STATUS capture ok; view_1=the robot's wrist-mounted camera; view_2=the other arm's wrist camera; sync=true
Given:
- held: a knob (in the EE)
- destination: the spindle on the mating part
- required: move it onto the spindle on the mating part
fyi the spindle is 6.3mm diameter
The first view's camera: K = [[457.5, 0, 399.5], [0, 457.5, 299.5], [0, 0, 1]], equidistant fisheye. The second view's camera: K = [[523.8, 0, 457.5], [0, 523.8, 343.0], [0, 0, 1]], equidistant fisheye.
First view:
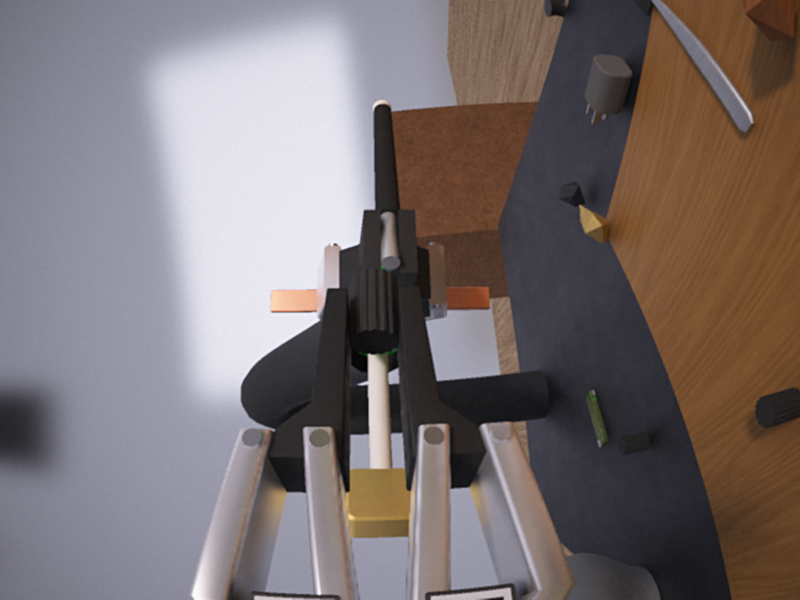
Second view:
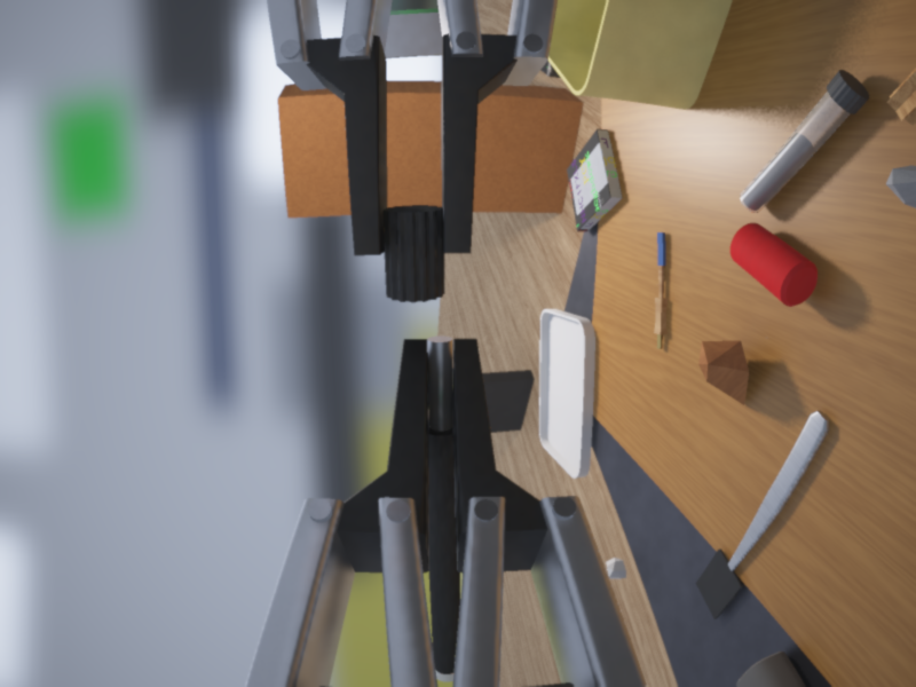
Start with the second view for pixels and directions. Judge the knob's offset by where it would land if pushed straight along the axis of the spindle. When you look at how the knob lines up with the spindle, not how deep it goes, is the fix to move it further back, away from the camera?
No

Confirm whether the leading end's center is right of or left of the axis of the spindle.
Left

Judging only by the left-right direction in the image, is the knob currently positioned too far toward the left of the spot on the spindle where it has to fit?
Yes

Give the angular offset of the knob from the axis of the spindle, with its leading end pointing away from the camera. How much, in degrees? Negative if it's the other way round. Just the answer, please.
7

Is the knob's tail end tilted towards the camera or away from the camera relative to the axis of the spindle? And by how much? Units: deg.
7° towards
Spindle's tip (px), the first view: (390, 263)
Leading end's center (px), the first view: (373, 282)
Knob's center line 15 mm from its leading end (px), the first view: (373, 322)
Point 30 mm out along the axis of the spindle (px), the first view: (394, 333)
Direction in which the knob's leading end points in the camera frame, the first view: [-0.04, -0.82, 0.58]
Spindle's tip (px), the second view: (439, 339)
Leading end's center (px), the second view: (415, 293)
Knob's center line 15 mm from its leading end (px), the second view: (413, 236)
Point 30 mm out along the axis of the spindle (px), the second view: (438, 221)
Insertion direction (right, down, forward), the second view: [0.01, 0.97, 0.26]
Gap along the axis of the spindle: 11.4 mm
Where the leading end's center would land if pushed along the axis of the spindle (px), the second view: (416, 337)
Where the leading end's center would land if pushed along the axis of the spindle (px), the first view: (372, 257)

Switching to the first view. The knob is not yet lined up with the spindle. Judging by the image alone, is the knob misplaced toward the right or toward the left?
Toward the left

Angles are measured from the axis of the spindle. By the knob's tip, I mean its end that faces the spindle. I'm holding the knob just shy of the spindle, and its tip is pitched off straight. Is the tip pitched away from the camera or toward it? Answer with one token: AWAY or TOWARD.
TOWARD

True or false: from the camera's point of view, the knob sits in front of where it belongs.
True

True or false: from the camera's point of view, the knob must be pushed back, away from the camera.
True
